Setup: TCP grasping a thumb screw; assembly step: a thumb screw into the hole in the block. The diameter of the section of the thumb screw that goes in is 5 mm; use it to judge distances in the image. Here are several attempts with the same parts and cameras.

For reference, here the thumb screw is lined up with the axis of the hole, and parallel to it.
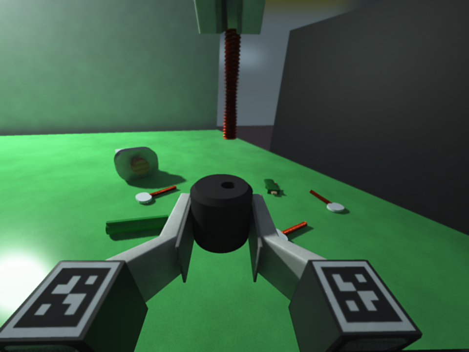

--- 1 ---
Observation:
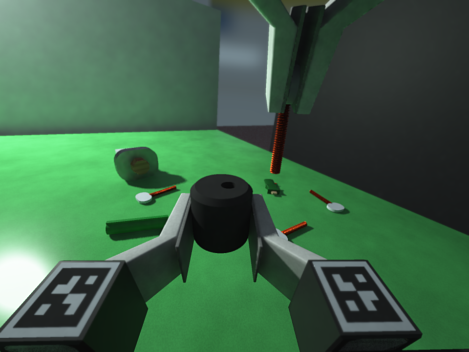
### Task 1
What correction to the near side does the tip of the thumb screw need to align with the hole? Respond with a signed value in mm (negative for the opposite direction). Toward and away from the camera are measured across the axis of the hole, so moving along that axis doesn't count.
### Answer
+17.8
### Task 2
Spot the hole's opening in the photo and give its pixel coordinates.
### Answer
[228, 185]
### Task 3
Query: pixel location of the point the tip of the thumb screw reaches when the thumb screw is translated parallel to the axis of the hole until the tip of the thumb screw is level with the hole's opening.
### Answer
[274, 172]

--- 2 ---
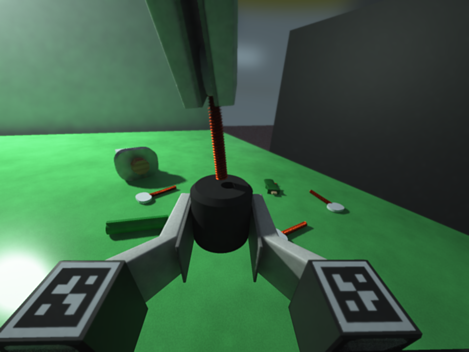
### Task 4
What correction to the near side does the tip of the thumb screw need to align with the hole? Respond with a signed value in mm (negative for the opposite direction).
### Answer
+1.9
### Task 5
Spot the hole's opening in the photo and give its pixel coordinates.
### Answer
[228, 185]
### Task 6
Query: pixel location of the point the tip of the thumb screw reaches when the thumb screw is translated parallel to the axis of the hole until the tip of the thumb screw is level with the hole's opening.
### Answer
[221, 182]
